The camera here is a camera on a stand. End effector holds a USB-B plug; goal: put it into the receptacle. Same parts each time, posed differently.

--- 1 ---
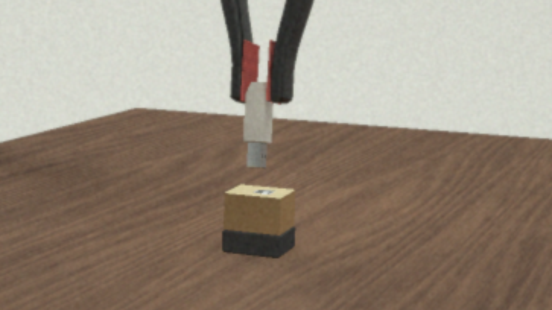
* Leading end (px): [255, 167]
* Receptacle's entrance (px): [263, 191]

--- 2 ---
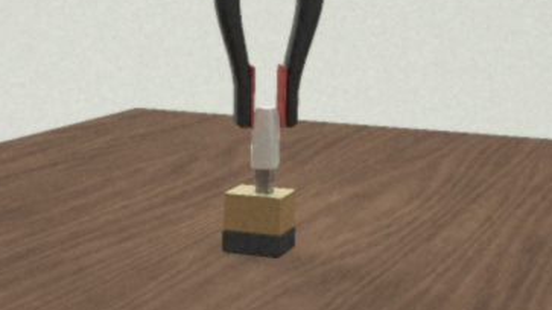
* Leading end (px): [263, 191]
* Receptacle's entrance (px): [263, 191]

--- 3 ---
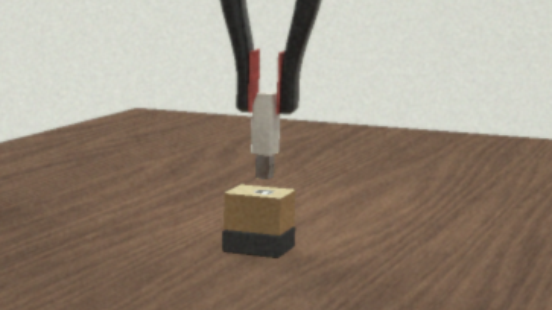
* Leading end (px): [264, 177]
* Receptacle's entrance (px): [263, 191]

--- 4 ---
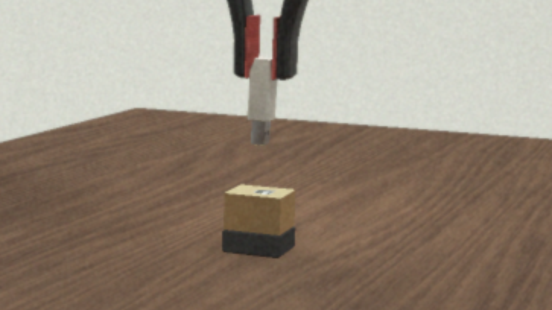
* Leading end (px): [259, 143]
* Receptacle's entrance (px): [263, 191]

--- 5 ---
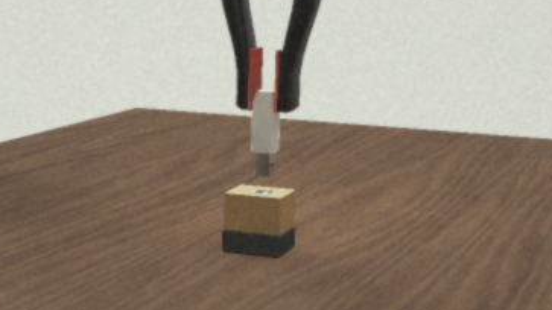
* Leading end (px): [264, 175]
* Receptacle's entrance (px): [263, 191]

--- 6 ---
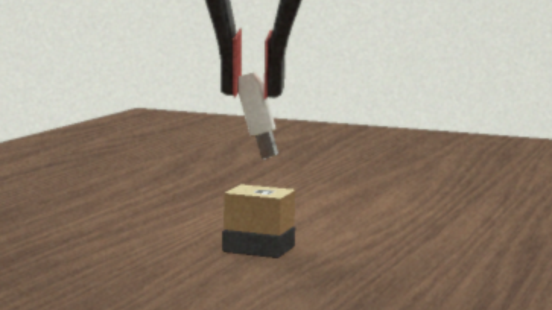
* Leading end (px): [269, 156]
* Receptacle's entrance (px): [263, 191]

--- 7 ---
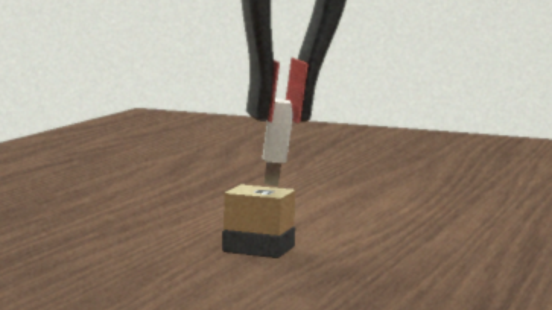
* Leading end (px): [271, 183]
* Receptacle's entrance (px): [263, 191]

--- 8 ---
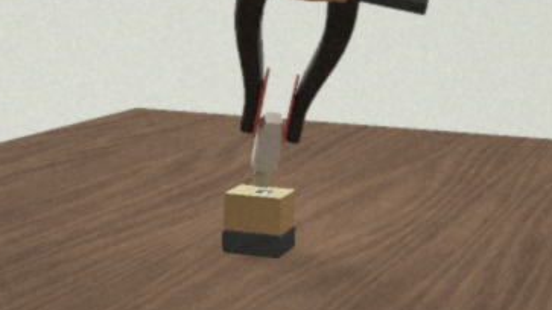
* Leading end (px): [259, 182]
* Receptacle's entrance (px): [263, 191]
